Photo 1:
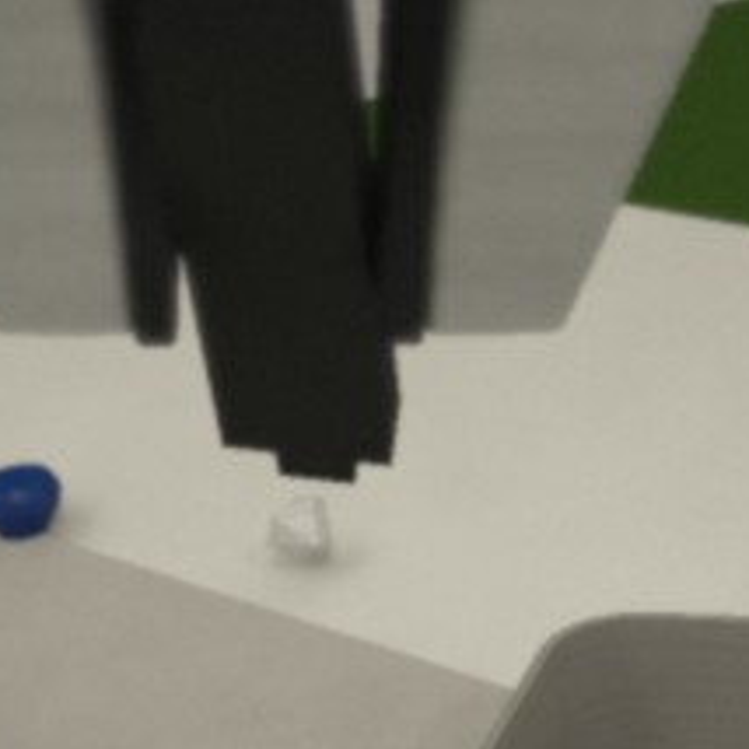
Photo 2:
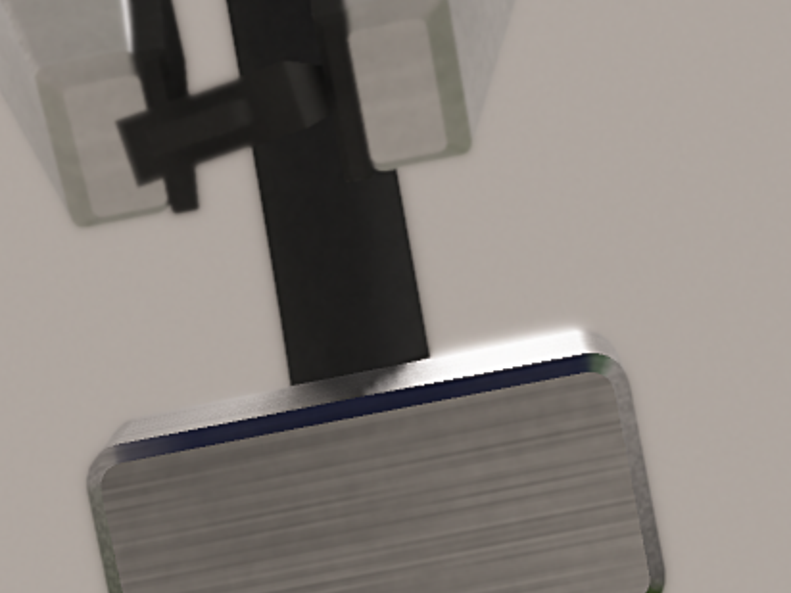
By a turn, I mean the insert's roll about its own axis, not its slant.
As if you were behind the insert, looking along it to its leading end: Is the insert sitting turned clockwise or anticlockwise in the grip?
Clockwise
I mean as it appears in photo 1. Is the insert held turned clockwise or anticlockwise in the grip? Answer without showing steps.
Clockwise
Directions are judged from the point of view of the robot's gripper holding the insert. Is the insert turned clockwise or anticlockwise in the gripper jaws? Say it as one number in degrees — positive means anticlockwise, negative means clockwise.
-8
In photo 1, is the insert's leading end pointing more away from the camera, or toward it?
Away
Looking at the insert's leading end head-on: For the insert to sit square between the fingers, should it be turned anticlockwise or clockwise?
Clockwise
